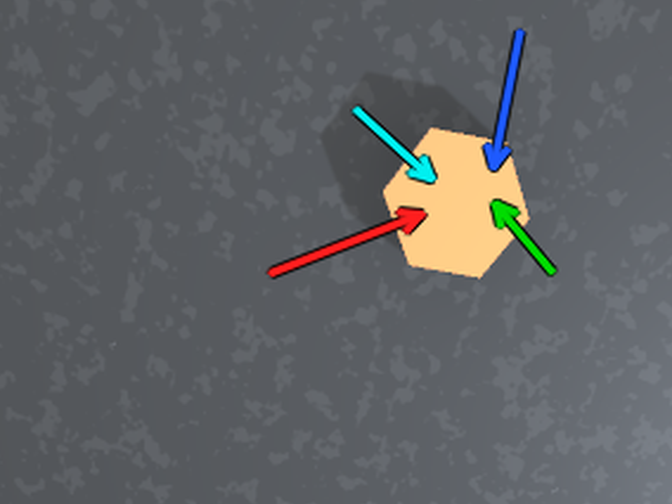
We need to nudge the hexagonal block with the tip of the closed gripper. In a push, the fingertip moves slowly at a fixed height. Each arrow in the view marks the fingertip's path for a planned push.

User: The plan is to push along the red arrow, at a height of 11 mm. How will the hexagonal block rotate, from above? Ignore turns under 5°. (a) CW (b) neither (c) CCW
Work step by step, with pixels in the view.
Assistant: The push goes from (272, 272) to (421, 214).
In the view, it goes mostly right.
The center of mass is at (455, 203).
The push's line passes through the center of mass.
Pushing right, through the center of mass, slides it with almost no turn.
Answer: b
